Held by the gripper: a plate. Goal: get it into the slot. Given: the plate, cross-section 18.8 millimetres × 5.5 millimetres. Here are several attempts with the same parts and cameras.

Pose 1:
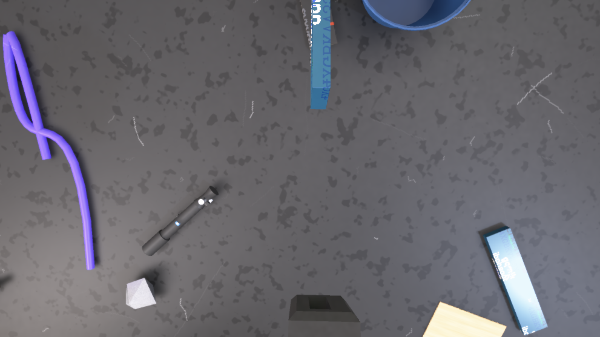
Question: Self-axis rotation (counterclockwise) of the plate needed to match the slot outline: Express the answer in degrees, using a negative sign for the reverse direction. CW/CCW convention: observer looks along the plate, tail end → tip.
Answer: 0
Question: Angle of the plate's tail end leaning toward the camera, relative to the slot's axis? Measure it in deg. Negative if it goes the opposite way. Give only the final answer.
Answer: 0
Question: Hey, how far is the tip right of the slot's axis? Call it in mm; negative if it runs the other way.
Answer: 0.0
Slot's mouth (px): [318, 302]
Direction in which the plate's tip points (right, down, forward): [-0.02, 0.98, -0.17]

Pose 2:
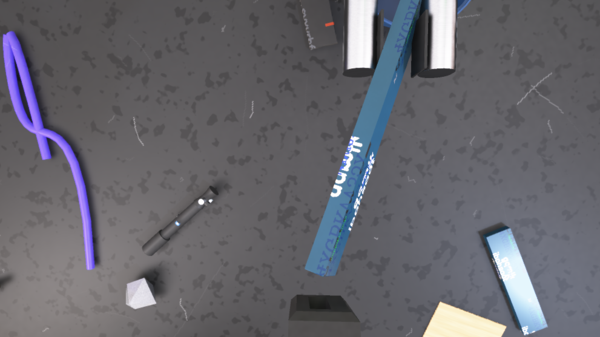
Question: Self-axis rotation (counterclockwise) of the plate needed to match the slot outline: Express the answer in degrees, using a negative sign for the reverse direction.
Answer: 16
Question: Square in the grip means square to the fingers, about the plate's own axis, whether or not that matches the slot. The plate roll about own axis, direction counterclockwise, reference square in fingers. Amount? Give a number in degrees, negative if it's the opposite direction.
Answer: -16
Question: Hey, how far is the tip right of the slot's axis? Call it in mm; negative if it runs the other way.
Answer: 0.6
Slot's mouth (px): [318, 302]
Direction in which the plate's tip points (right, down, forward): [-0.35, 0.92, -0.15]

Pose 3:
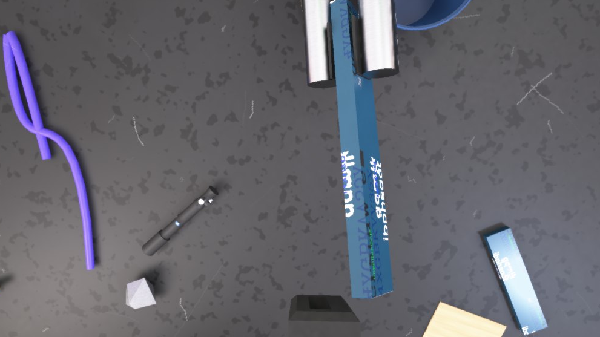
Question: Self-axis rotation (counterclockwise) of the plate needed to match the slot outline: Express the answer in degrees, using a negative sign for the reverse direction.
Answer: 30
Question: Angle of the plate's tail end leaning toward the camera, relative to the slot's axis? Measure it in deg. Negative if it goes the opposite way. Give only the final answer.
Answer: -3
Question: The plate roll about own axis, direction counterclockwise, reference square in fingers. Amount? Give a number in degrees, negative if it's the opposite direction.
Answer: 0
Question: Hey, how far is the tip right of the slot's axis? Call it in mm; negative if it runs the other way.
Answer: 15.8
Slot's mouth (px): [318, 302]
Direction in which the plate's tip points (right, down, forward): [0.04, 0.97, -0.23]

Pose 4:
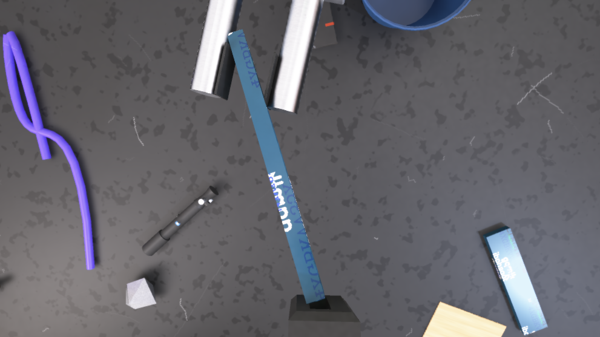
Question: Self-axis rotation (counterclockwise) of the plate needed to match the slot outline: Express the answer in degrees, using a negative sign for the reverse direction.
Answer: 2
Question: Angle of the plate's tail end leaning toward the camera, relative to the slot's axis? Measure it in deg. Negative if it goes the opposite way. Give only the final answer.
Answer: -1
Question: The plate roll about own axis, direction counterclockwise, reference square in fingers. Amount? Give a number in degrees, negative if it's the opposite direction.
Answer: -1
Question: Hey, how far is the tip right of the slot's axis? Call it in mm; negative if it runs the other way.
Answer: -0.9
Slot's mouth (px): [318, 302]
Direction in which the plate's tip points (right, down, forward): [0.29, 0.93, -0.21]

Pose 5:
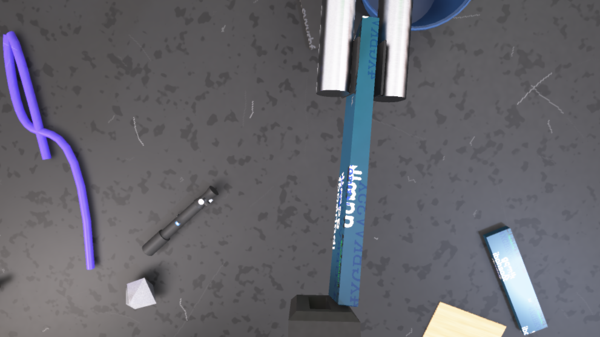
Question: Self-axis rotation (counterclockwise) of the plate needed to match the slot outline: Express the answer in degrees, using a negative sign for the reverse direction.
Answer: -3
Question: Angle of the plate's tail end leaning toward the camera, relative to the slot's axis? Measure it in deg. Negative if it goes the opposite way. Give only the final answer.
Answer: -3
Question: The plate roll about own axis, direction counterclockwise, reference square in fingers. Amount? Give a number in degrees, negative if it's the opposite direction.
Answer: -10
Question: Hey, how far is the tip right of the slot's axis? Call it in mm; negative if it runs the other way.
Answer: 6.9
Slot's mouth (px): [318, 302]
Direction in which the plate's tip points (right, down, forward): [-0.12, 0.97, -0.21]

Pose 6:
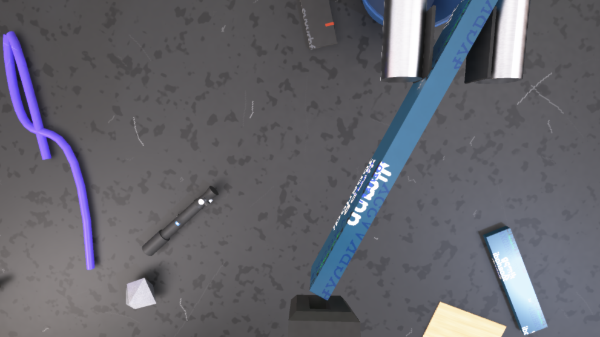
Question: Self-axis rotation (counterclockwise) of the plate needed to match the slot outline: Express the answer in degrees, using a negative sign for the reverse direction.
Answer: 0
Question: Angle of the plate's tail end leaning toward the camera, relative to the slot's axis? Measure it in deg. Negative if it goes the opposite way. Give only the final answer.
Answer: 15
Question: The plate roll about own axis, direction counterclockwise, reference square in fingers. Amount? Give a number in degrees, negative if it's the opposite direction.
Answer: -4
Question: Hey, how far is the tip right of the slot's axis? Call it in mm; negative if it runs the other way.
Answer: -0.1
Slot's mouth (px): [318, 302]
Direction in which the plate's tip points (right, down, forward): [-0.47, 0.88, 0.11]

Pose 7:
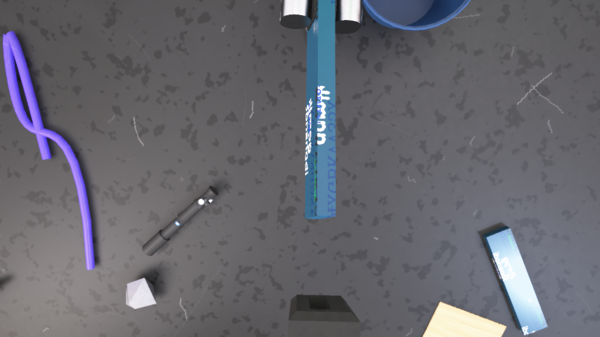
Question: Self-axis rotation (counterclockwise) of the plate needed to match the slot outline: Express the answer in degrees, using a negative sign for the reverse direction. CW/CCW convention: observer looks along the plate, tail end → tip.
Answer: -10
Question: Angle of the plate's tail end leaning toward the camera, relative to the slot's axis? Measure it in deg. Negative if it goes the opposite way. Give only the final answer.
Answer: 0
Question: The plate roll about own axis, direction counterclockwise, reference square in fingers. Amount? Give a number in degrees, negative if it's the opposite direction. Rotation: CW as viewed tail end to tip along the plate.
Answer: 0
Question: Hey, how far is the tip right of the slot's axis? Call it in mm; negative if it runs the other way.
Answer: 0.0
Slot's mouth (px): [318, 302]
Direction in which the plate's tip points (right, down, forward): [-0.02, 0.98, -0.17]

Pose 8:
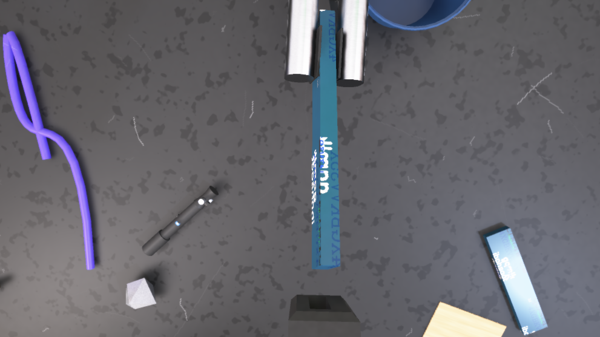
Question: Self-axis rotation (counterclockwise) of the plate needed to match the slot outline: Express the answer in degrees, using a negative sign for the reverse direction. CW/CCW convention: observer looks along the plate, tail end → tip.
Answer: -6
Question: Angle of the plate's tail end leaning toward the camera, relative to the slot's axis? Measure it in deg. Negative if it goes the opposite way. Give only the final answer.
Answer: -8
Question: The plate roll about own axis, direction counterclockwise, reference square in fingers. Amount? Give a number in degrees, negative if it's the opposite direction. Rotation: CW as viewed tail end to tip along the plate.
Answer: -6
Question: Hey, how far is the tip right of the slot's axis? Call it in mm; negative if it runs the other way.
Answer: 1.8
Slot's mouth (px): [318, 302]
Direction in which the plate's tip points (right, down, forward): [-0.02, 0.95, -0.31]
